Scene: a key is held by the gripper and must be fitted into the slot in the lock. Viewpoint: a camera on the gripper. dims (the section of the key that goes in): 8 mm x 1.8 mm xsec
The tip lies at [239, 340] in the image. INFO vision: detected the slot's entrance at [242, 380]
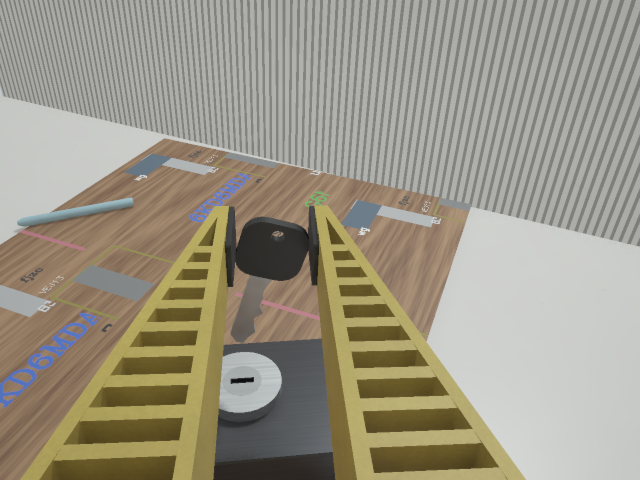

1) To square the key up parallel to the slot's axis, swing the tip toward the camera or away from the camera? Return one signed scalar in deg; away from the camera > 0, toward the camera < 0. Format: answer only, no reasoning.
-3

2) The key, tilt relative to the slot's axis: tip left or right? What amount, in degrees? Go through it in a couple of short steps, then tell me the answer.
Tip at [239, 340]
50 mm back along its center line: [281, 224]
If it were straight, that would be at [233, 215]
The difference has a component of 47.5 px right
At about 3.44 px/mm, that's 47.5 / 3.44 = 13.8 mm
Its top leans asin(13.8 / 50) = 16° that way, so its tip points left
Final answer: left, 16°
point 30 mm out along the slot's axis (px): [238, 318]
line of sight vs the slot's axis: 42°
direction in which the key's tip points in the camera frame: [-0.32, 0.78, 0.54]
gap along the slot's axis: 20.3 mm
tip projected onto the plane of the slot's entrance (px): [242, 381]
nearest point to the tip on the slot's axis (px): [239, 339]
